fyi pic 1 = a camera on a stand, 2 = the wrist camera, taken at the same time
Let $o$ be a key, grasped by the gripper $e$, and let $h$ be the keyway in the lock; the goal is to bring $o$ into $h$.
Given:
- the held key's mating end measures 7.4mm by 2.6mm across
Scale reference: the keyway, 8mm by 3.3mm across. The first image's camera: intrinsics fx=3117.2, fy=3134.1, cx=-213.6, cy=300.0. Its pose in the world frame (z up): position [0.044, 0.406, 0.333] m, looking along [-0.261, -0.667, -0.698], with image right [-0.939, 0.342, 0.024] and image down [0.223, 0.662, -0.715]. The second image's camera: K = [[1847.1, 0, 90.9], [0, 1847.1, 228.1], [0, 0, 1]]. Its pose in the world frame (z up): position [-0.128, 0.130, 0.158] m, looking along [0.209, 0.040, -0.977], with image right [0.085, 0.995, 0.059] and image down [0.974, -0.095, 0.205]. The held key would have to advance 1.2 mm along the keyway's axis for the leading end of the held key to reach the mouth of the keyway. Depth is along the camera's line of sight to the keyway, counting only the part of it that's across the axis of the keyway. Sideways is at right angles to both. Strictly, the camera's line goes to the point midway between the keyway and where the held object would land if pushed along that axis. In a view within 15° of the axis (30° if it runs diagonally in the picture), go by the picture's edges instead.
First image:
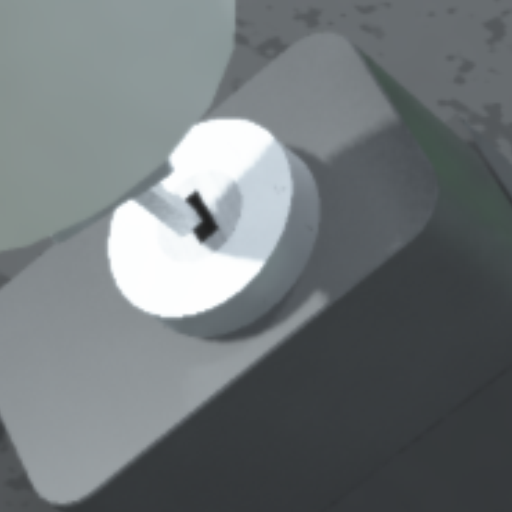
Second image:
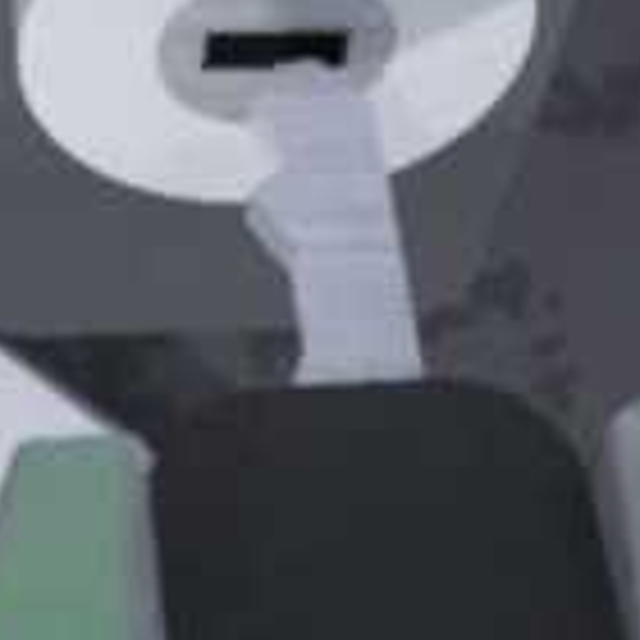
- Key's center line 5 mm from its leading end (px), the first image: (169, 206)
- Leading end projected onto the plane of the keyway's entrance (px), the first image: (196, 226)
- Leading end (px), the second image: (296, 78)
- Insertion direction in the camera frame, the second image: [-0.05, -0.82, 0.57]
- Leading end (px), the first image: (191, 222)
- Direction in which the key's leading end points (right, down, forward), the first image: [0.64, 0.40, 0.66]
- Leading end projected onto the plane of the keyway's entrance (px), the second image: (293, 61)
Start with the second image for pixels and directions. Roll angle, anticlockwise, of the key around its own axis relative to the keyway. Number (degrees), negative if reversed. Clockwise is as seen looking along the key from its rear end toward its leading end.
2
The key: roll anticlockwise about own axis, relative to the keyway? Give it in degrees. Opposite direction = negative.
2
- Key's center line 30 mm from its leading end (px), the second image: (374, 583)
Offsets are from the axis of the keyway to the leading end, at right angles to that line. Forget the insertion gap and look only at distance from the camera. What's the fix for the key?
Move it toward the camera.
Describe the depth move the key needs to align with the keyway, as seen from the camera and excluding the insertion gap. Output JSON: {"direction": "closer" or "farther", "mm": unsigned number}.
{"direction": "closer", "mm": 1.2}
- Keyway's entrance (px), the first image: (198, 216)
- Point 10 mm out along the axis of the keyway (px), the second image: (297, 197)
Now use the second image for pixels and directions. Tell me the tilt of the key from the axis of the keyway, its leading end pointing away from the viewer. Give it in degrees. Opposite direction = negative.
0
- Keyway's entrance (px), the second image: (275, 50)
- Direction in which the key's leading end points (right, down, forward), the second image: [-0.05, -0.82, 0.57]
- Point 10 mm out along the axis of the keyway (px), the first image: (156, 183)
